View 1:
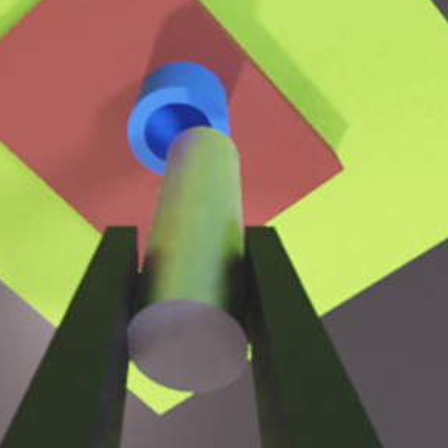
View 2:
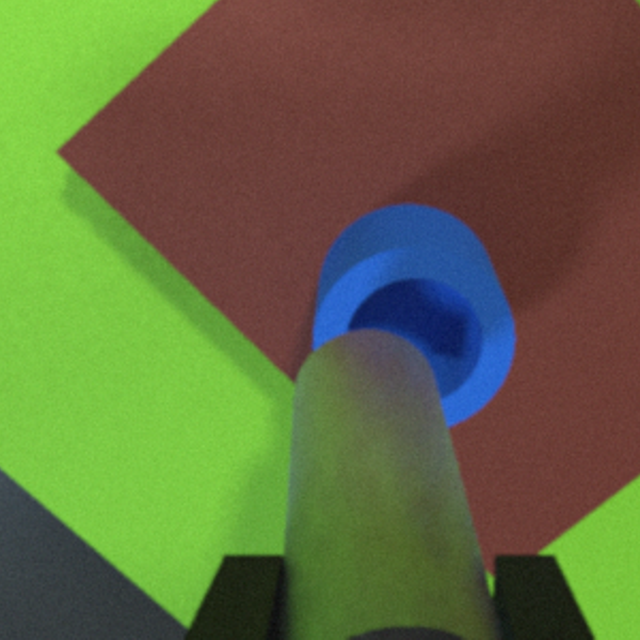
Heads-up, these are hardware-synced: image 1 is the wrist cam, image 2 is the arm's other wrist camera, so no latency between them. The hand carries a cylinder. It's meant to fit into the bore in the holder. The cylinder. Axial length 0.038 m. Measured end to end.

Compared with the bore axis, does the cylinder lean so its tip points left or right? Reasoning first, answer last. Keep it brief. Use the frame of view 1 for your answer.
Tip at [202, 158]
30 mm back along its center line: [191, 288]
If it were straight, that would be at [200, 286]
The difference has a component of 9.1 px left
At about 7.4 px/mm, that's 9.1 / 7.4 = 1.2 mm
Its rear end leans asin(1.2 / 30) = 2° that way, so its tip points right
=> Right
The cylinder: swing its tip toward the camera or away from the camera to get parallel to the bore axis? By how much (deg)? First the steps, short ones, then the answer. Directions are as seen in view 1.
If it were straight, the cylinder would be seen about 33° from end-on
It's seen about 34° from end-on
Its rear end leans 34 - 33 = 1° away from the camera, so its tip points toward the camera
=> Away, 1°
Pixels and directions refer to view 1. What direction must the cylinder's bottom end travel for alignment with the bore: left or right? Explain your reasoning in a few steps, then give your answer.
Tip at [202, 158], bore at [178, 134]
Gap along the axis ≈ 10.4 mm
Pushed straight in, it lands at [203, 132]
Its miss has a component of 24.7 px right
Scale that way ≈ 4.39 px/mm
Offset = 24.7 / 4.39 = 5.6 mm
=> Left
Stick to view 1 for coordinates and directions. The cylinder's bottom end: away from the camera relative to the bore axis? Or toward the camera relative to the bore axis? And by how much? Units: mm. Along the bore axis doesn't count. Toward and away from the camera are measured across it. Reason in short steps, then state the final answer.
View 1: tip at [202, 158], bore at [178, 134]
View 2: tip at [365, 395], bore at [414, 342]
Let g be the gap along the axis, d the offset away from view 1's camera, and s the offset to the right in view 1
s ≈ 5.6 mm
In view 1 it looks 4.2 mm out along the axis: 0.5 g + 0.86 d - 0.05 s = 4.2
In view 2 it looks 4.5 mm out along the axis: 0.46 g - 0.87 d - 0.17 s = 4.5
Solving: g = 10.3 mm, d = -0.8 mm
=> Toward, 0.8 mm
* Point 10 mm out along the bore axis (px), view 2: [420, 388]
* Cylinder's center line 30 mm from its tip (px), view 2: [387, 624]
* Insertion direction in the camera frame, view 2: [-0.04, -0.24, 0.97]
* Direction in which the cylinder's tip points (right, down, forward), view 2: [-0.08, -0.22, 0.97]
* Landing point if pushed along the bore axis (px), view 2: [364, 347]
